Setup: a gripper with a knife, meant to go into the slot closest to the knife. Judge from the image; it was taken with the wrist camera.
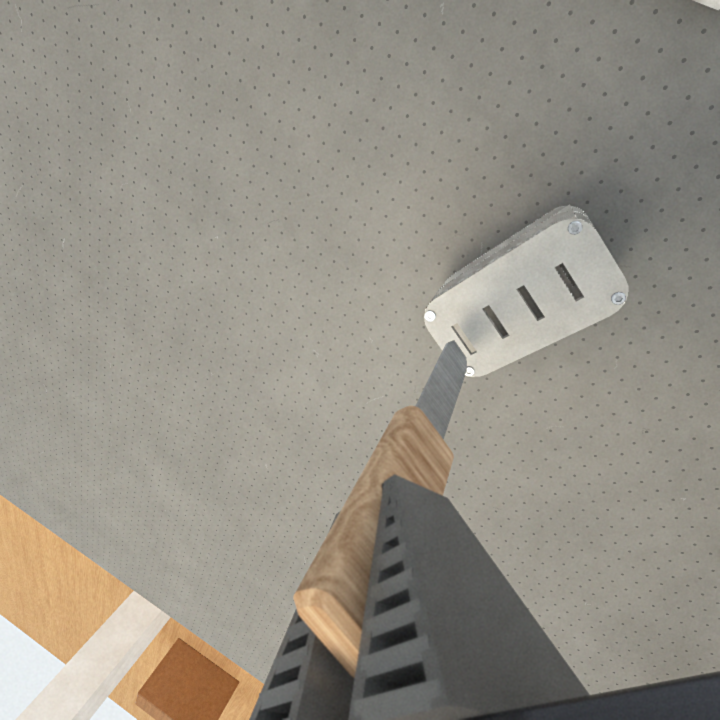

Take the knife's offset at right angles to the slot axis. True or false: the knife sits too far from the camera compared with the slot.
True
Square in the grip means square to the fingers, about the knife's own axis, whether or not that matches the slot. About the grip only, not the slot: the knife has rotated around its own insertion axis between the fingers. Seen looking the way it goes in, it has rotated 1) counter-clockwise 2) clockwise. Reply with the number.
2
